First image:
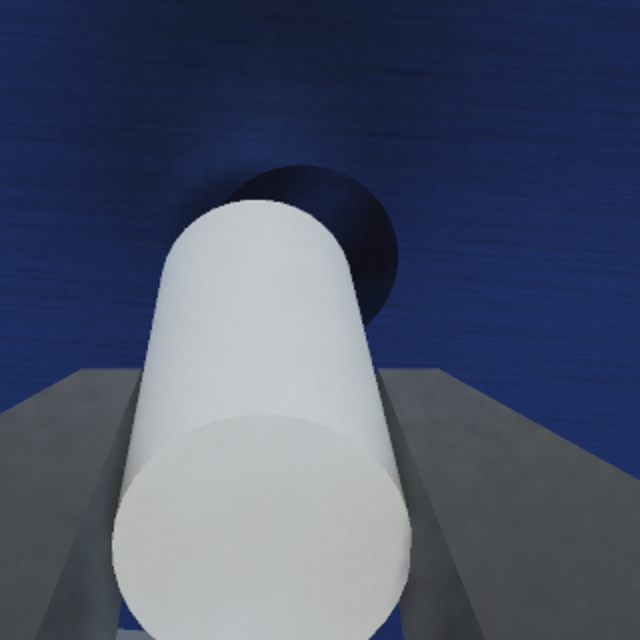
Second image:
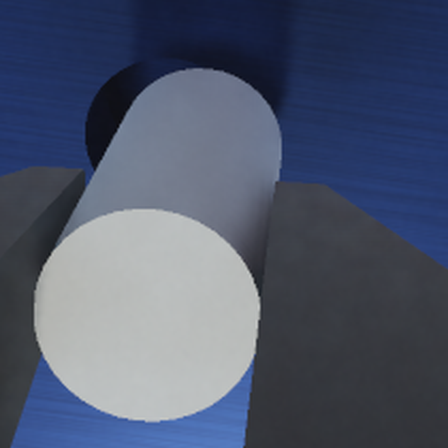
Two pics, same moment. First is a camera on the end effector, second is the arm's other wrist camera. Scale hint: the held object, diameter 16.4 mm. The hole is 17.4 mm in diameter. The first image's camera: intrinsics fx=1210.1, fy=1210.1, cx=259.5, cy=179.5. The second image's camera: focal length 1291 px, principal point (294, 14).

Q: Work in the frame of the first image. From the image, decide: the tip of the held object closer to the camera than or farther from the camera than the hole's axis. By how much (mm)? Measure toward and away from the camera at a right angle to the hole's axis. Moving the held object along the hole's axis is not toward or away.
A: Farther, 1.0 mm
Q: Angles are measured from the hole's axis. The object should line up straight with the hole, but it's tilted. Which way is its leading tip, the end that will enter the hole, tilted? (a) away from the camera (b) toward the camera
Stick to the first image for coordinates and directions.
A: b
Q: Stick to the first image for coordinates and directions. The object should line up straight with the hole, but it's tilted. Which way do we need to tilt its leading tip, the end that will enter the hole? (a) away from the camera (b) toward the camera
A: a
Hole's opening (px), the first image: (301, 259)
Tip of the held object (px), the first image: (256, 291)
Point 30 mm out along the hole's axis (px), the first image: (317, 397)
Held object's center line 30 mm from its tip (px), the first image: (260, 467)
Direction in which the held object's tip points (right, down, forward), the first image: [-0.01, -0.27, 0.96]
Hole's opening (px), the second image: (166, 137)
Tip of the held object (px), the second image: (201, 146)
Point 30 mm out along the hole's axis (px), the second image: (125, 259)
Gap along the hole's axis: 5.4 mm
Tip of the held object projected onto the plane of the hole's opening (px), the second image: (205, 129)
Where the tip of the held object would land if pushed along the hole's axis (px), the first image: (256, 271)
